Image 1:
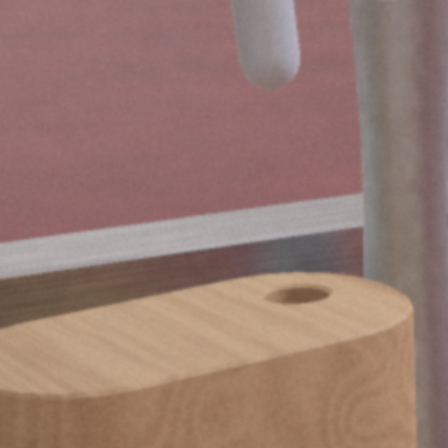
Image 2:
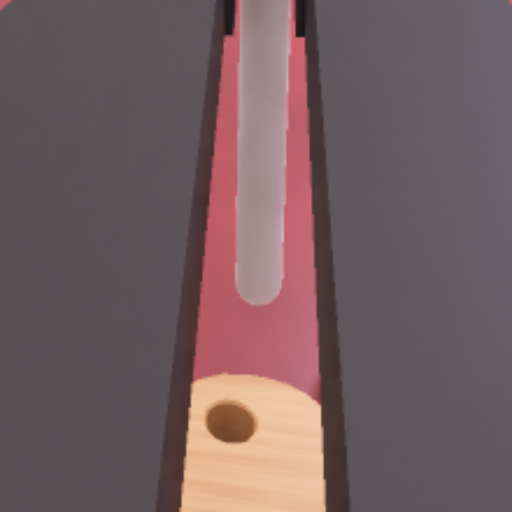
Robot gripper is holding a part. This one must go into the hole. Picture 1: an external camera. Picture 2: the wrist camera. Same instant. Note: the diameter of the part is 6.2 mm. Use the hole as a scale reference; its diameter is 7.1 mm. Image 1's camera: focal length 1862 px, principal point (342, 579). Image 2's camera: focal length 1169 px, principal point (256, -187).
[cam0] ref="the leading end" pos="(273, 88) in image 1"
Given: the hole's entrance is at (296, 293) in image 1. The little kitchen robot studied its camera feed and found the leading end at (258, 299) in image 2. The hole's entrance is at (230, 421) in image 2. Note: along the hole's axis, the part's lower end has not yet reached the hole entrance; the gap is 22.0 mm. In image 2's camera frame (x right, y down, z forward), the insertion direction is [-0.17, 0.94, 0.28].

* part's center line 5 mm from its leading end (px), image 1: (267, 38)
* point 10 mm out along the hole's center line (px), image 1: (291, 201)
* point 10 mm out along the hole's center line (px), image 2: (242, 363)
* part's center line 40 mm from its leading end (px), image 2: (264, 28)
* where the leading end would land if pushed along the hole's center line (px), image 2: (231, 430)
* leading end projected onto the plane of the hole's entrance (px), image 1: (284, 296)

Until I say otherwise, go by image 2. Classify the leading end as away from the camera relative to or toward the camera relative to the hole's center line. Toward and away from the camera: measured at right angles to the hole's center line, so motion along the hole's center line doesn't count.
toward

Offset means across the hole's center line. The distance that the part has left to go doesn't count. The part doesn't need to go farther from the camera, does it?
Yes, it does.

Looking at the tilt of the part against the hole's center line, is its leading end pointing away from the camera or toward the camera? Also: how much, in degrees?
away, 1°

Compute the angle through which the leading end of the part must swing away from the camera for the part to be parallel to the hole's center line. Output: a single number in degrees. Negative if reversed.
-1

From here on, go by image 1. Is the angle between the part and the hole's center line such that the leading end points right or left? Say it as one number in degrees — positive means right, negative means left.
5

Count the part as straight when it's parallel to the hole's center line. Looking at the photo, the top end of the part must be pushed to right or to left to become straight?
right
